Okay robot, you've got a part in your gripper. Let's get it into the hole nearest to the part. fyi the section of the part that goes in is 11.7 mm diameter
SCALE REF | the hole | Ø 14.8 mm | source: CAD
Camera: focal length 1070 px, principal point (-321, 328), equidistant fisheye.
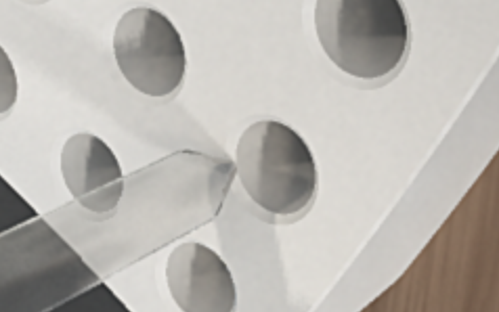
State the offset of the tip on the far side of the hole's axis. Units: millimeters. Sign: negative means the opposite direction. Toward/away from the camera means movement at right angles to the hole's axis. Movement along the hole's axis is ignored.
+6.9
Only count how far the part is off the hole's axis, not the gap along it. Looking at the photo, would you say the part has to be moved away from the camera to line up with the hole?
No
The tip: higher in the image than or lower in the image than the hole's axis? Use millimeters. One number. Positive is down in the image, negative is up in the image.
-3.3
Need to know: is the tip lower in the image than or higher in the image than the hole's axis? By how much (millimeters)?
3.3 mm higher
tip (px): (229, 167)
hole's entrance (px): (270, 170)
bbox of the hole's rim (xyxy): [231, 122, 311, 216]
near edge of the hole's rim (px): (304, 151)
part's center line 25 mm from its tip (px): (132, 217)
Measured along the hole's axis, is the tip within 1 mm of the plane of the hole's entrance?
yes
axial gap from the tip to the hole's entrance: 0.2 mm
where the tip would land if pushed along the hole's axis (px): (230, 167)
